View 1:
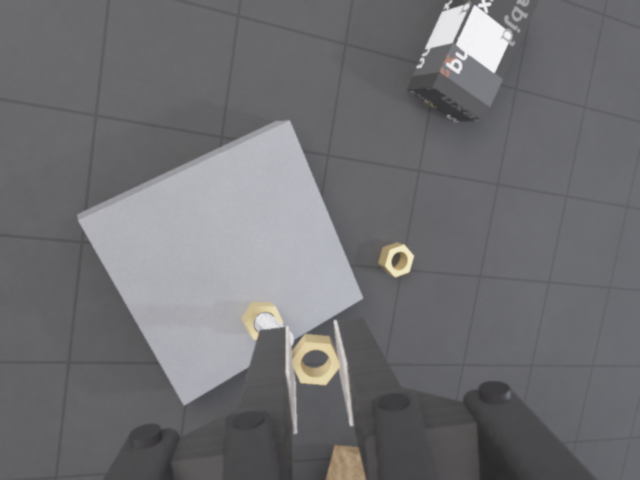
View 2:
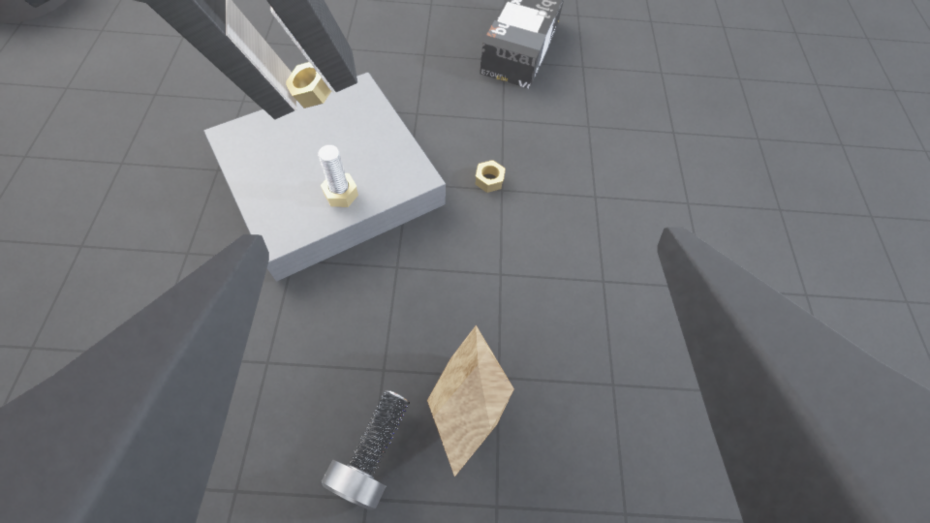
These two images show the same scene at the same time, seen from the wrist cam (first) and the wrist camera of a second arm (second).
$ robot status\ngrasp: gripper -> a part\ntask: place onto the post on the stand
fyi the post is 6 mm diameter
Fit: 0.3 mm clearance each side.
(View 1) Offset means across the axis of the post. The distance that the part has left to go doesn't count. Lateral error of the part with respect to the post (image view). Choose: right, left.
Right
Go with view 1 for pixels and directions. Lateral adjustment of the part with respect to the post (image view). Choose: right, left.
Left
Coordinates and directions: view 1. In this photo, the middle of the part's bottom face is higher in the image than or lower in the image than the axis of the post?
Higher
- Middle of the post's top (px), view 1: (283, 340)
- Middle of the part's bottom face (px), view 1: (314, 354)
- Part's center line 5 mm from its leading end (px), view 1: (315, 363)
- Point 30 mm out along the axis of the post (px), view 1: (331, 386)
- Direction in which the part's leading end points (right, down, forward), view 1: [-0.05, -0.21, 0.98]
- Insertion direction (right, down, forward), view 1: [-0.40, -0.17, 0.90]
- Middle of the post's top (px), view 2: (328, 152)
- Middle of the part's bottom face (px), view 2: (316, 92)
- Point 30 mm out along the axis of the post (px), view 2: (302, 65)
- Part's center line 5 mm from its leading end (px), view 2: (304, 78)
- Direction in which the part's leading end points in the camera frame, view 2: [0.30, 0.38, 0.87]
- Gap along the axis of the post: 19.2 mm
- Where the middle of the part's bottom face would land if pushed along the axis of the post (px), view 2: (331, 143)
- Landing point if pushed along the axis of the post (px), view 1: (285, 328)
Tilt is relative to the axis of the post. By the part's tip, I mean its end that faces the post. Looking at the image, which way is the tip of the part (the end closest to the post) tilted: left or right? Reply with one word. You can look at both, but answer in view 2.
right
